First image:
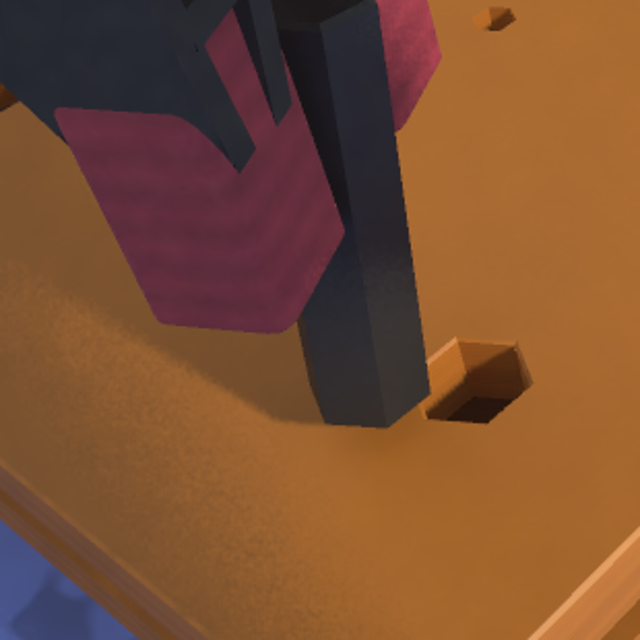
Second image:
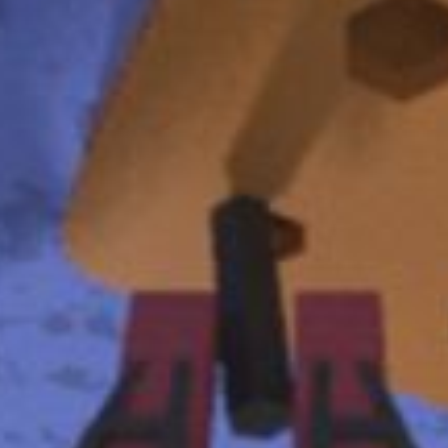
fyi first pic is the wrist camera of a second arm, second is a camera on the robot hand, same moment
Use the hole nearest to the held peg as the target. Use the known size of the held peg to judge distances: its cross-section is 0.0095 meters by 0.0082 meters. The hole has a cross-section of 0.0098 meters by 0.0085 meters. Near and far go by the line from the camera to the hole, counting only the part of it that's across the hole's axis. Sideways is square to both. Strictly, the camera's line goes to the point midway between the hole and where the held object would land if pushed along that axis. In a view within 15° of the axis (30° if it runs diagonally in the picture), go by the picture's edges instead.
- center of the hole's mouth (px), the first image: [471, 379]
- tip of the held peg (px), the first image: [371, 393]
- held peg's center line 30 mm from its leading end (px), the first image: [313, 57]
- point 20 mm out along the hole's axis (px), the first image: [419, 193]
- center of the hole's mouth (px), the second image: [275, 238]
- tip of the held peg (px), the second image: [241, 215]
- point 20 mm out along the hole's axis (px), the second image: [270, 340]
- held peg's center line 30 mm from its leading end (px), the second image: [259, 390]
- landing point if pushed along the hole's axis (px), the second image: [242, 204]
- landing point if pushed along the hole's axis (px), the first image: [378, 412]

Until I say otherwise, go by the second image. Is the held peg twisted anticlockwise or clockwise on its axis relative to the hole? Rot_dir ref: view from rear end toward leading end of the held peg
anticlockwise

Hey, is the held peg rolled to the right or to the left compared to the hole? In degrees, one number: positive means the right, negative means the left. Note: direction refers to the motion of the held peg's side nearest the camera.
-5

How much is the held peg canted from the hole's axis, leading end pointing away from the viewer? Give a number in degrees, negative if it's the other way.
-3

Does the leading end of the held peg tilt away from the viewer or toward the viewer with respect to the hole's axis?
toward

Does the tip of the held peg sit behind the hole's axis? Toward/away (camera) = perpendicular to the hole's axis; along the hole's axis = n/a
no

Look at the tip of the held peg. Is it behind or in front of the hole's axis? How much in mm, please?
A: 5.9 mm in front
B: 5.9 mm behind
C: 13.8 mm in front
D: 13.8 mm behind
A

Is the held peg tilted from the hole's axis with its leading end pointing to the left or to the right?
left
